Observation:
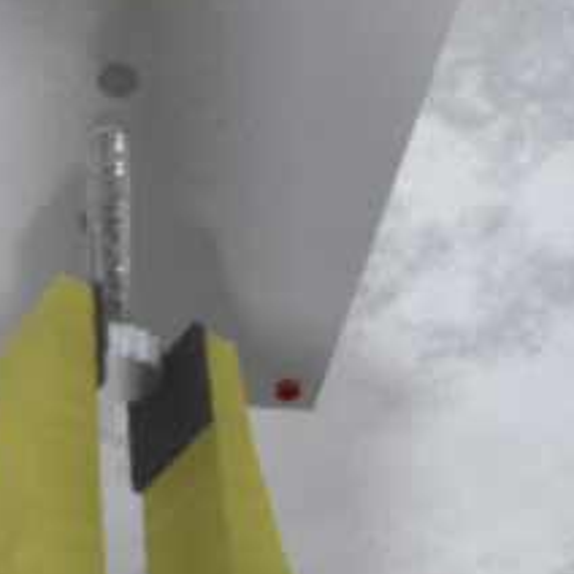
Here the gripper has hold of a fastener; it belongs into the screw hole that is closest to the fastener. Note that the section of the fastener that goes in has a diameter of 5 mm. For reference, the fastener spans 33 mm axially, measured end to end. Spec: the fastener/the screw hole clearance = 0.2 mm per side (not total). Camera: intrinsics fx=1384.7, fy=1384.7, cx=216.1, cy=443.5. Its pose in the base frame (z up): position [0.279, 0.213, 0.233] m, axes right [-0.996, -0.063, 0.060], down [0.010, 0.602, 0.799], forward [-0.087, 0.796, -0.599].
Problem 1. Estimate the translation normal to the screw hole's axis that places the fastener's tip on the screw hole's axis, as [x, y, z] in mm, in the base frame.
[-1.2, -2.7, 0.0]
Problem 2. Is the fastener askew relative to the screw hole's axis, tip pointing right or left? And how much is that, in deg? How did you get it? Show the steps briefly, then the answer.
Tip at (108, 139)
30 mm back along its center line: (109, 354)
If it were straight, that would be at (112, 324)
The difference has a component of 4.8 px left
At about 9.11 px/mm, that's 4.8 / 9.11 = 0.5 mm
Its back end leans asin(0.5 / 30) = 1° that way, so its tip points right
Answer: 1° right
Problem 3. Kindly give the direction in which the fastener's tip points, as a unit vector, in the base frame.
[-0.01, -0.19, -0.98]
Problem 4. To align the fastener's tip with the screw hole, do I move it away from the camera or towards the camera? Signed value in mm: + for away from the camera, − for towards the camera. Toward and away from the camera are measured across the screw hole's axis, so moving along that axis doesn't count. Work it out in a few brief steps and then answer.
Tip at (108, 139), screw hole at (118, 81)
Gap along the axis ≈ 7.6 mm
Pushed straight in, it lands at (108, 98)
Its miss has a component of 17.5 px away from the camera
Scale that way ≈ 6.5 px/mm
Offset = 17.5 / 6.5 = 2.7 mm
Answer: -2.7
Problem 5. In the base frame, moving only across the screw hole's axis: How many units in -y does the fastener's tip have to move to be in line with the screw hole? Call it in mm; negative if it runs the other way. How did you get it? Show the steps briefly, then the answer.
Move right ≈ 1.3 mm, along [-1.00, -0.02, 0.00]
Move away from the camera ≈ -2.7 mm, along [-0.02, 1.00, 0.00]
y: 1.3 × -0.02 + -2.7 × 1.0 = -2.7 mm
Answer: 2.7
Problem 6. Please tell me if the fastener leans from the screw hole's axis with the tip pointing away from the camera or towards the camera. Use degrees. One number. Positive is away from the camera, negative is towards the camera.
-11
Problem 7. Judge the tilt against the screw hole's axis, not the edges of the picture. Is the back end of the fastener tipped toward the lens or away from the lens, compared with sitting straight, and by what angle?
Away from the lens, 11°
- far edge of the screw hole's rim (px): (118, 98)
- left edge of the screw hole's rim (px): (96, 81)
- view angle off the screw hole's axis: 38°
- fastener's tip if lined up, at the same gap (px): (119, 121)
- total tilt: 11°
